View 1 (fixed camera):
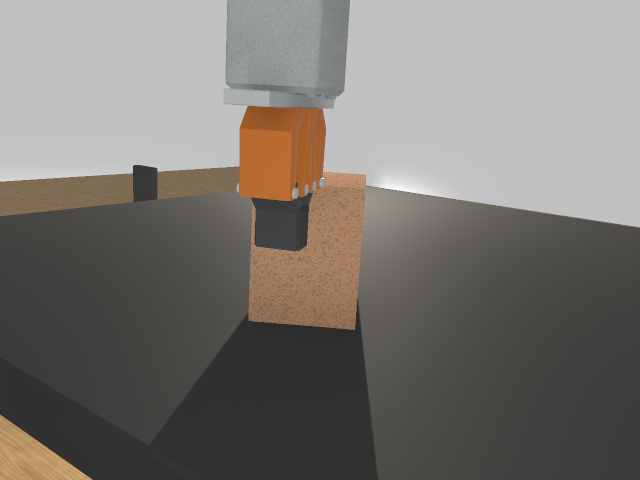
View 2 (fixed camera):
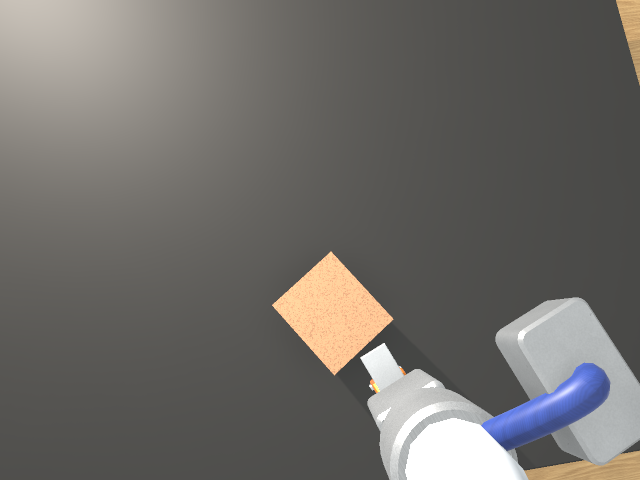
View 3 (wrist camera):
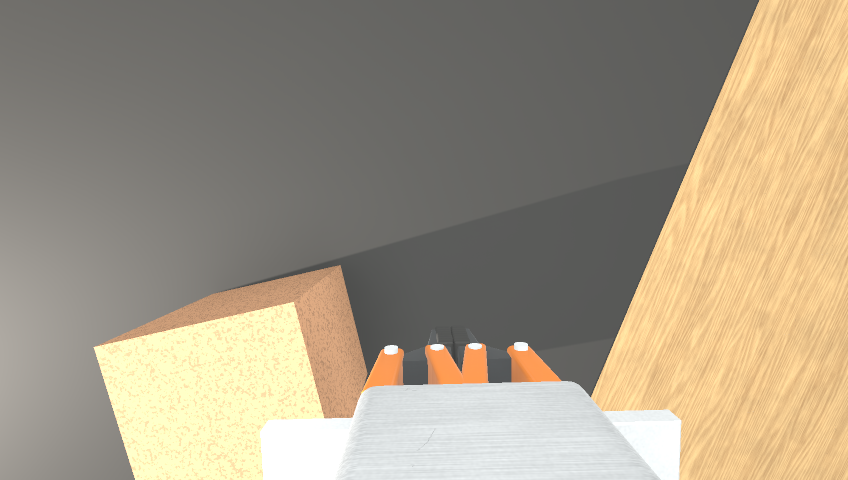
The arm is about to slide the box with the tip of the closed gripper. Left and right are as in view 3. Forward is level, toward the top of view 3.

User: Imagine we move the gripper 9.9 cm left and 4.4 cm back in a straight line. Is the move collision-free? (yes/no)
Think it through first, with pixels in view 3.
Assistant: Path of the gripper's tip: (450, 353) to (206, 459)
Height above the table: 5.7 cm to 5.7 cm
After 2.7 cm, a finger hits the box at (329, 438).
Answer: no
